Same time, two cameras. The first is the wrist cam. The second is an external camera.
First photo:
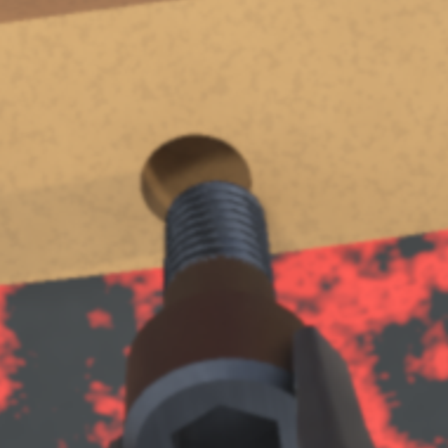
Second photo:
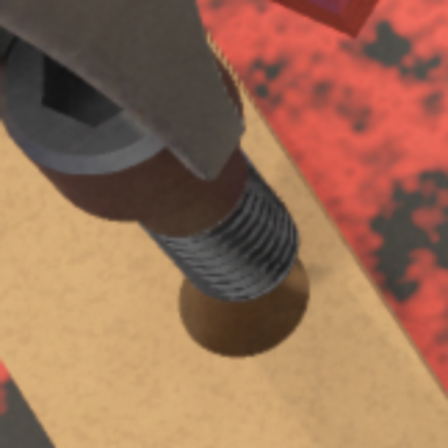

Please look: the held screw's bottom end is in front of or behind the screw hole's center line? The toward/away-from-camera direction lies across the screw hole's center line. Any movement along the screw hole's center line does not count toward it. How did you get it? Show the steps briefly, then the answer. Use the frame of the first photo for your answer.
The first photo: tip at x=214, y=223, screw hole at x=195, y=183
The second photo: tip at x=242, y=249, screw hole at x=244, y=296
Let g be the gap along the axis, d the offset away from the first photo's camera, and s the offset to the right in the first photo
s ≈ 2.8 mm
In the first photo it looks 6.0 mm out along the axis: 0.5 g + 0.87 d - 0.01 s = 6.0
In the second photo it looks 4.9 mm out along the axis: 0.48 g - 0.2 d + 0.86 s = 4.9
Solving: g = 6.5 mm, d = 3.2 mm
=> Behind

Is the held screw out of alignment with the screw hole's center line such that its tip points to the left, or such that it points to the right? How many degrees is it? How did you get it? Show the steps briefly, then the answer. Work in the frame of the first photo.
Tip at x=214, y=223
30 mm back along its center line: x=221, y=340
If it were straight, that would be at x=218, y=341
The difference has a component of 2.9 px to the right
At about 7.61 px/mm, that's 2.9 / 7.61 = 0.4 mm
Its rear end leans asin(0.4 / 30) = 1° that way, so its tip points to the left
=> 1 degree left

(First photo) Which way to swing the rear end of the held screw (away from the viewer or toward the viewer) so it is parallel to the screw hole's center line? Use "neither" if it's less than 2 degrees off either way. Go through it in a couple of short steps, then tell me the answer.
If it were straight, the held screw would be seen about 31° from end-on
It's seen about 31° from end-on
Its rear end leans 31 - 31 = 0°
=> neither
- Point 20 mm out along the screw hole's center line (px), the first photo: x=196, y=253
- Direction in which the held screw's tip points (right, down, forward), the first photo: [-0.01, -0.37, 0.93]
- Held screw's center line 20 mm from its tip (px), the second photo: x=190, y=186
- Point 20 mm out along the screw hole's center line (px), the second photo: x=194, y=236
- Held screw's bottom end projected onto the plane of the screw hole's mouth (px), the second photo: x=258, y=268
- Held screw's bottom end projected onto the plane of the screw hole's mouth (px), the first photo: x=214, y=201

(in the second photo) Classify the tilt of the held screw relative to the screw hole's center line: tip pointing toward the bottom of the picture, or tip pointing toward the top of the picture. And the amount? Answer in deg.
0 degrees
